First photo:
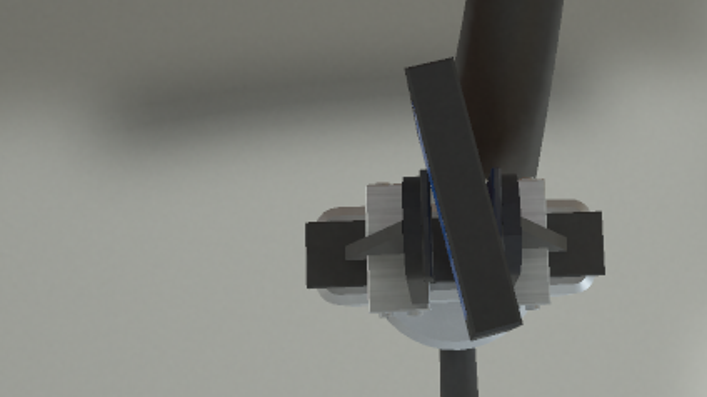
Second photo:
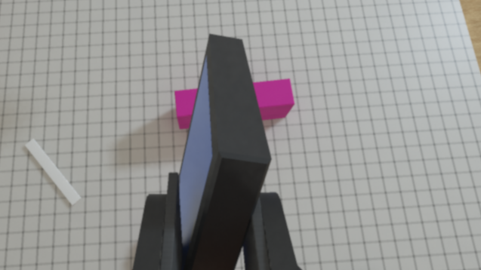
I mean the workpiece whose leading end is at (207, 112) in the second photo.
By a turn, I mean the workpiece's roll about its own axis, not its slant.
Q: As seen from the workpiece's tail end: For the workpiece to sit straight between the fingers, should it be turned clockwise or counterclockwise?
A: Counterclockwise
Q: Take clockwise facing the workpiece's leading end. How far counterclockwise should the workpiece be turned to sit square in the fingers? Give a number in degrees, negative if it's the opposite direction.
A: -12
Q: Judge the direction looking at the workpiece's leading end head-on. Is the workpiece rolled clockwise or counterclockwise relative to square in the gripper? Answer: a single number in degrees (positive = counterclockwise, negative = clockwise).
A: 12
